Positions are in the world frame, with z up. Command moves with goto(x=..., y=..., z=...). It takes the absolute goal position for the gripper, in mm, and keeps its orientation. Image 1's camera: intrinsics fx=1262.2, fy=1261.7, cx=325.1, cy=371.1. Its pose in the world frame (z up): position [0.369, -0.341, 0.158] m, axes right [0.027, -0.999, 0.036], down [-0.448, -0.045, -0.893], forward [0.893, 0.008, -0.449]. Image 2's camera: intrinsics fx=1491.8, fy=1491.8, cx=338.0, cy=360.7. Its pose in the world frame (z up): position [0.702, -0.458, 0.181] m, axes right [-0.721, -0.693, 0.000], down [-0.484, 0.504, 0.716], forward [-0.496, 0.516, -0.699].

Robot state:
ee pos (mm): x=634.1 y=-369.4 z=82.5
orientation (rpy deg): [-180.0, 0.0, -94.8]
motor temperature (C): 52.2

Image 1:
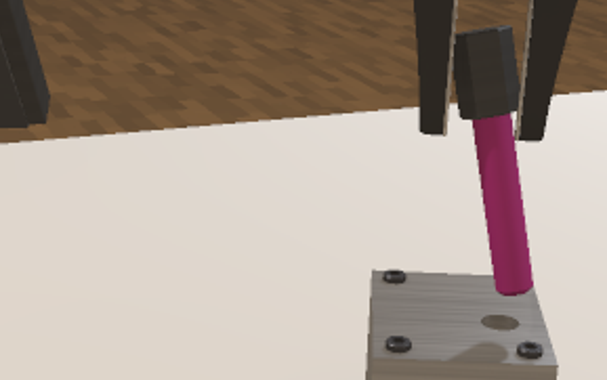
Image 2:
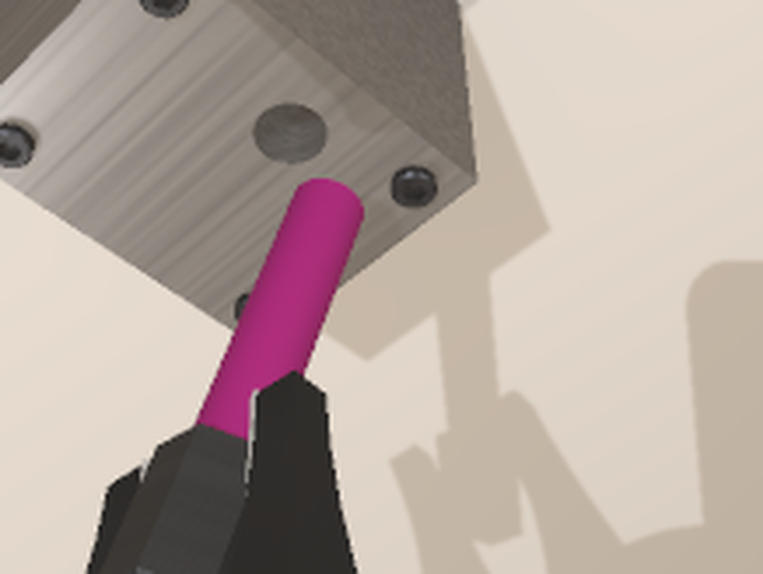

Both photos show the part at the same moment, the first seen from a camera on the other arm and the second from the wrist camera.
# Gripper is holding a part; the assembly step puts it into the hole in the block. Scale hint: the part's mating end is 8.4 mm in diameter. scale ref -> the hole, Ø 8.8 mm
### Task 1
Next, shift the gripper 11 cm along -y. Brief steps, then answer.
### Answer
Now at x=634.1 y=-369.4 z=82.5
Move by x=0.0 y=-110.0 z=0.0
x: 634.1 + 0.0 = 634.1
y: -369.4 - 110.0 = -479.4
z: 82.5 + 0.0 = 82.5
=> goto(x=634.1, y=-479.4, z=82.5)

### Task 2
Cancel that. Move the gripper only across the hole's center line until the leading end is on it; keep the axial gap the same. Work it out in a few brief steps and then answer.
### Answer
Now at x=634.1 y=-369.4 z=82.5
Move by x=4.9 y=1.9 z=0.0
x: 634.1 + 4.9 = 639.0
y: -369.4 + 1.9 = -367.5
z: 82.5 + 0.0 = 82.5
=> goto(x=639.0, y=-367.5, z=82.5)
